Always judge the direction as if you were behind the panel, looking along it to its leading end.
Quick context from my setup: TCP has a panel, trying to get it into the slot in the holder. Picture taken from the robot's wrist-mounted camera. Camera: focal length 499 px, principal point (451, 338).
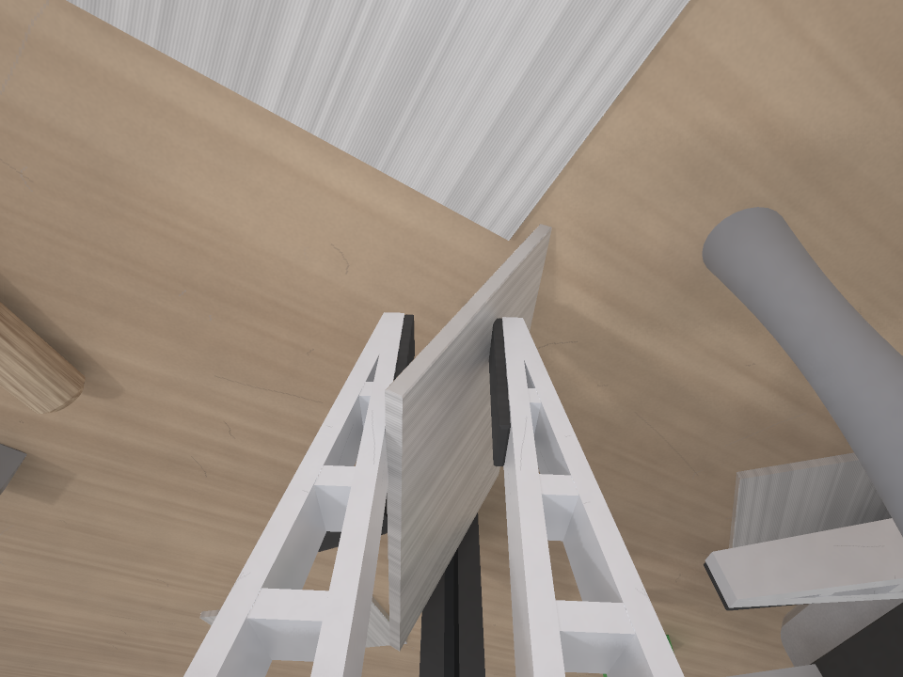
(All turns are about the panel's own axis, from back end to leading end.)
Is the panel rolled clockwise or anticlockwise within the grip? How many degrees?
Clockwise, 27°
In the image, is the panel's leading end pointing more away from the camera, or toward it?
Away
